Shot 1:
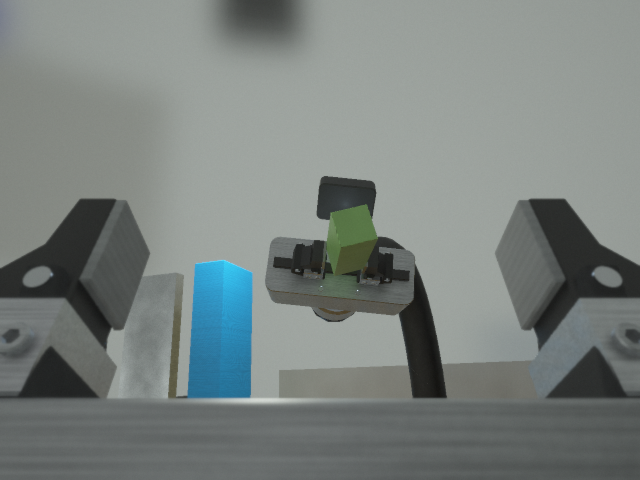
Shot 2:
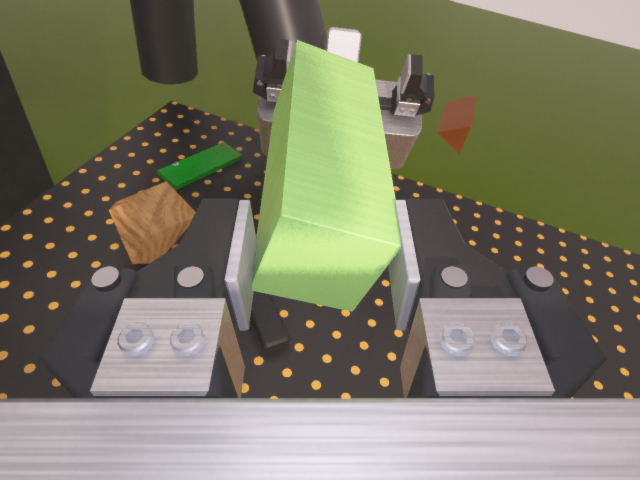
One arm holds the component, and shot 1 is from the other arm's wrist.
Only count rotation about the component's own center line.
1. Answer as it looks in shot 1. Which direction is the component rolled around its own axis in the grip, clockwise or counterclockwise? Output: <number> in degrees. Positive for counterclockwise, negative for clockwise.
21

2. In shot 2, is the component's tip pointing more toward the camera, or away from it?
Away
